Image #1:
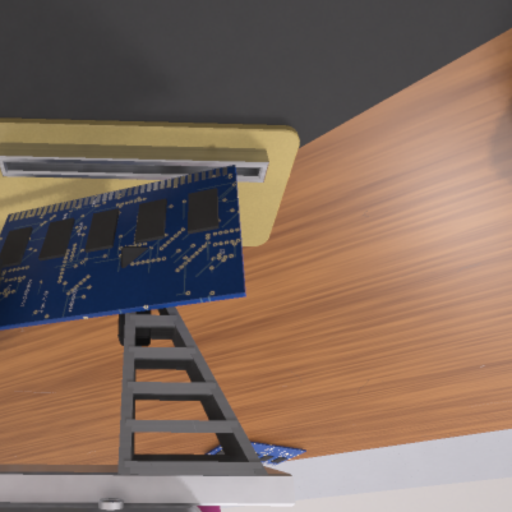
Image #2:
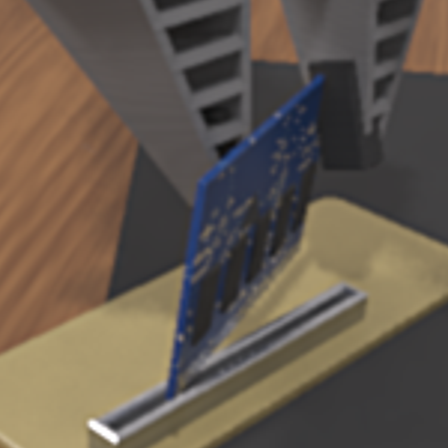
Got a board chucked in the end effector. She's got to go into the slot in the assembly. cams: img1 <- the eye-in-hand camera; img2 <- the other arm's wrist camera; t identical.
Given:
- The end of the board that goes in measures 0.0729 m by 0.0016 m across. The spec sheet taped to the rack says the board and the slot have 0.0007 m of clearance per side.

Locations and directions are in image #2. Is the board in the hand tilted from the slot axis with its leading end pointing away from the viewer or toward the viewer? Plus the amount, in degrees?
2 deg toward
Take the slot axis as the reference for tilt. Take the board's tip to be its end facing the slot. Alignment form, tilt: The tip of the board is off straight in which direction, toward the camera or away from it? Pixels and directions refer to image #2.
The tip is off straight by 2° toward the camera.
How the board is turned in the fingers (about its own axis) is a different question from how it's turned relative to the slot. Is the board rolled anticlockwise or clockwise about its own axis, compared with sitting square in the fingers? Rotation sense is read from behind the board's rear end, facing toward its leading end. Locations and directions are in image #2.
Anticlockwise
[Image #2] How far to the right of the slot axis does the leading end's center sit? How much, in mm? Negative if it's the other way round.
-1.0
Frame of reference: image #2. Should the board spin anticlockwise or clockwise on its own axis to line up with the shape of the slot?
Clockwise
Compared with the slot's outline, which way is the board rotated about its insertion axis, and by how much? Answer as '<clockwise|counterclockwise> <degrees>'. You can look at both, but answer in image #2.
counterclockwise 19
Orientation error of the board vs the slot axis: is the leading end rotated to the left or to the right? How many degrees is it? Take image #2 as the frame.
4 deg left
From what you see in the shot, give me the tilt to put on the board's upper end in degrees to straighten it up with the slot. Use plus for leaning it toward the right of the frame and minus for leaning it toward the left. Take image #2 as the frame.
-4°
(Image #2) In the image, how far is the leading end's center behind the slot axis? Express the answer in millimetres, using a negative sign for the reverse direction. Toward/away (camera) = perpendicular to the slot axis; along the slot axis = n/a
8.2
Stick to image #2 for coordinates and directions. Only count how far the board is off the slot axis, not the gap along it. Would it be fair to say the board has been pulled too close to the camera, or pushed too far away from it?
pushed
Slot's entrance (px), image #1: (133, 170)
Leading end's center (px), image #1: (114, 192)
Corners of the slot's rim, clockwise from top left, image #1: (5, 163), (259, 169), (257, 177), (8, 171)
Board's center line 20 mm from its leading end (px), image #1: (104, 240)
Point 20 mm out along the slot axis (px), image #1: (131, 218)
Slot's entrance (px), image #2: (240, 352)
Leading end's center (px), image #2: (239, 316)
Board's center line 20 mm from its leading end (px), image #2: (254, 233)
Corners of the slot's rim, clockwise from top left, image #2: (105, 422), (343, 287), (354, 293), (117, 429)
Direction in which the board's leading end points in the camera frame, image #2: [-0.10, 0.84, 0.53]
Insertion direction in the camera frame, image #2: [-0.04, 0.83, 0.55]
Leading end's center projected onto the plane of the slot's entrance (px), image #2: (238, 330)
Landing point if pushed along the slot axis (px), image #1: (114, 185)
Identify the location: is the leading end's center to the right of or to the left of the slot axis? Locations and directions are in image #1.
Left
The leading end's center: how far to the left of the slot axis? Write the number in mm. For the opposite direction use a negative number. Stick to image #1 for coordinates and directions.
5.3
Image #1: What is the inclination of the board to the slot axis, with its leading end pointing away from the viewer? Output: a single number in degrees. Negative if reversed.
1
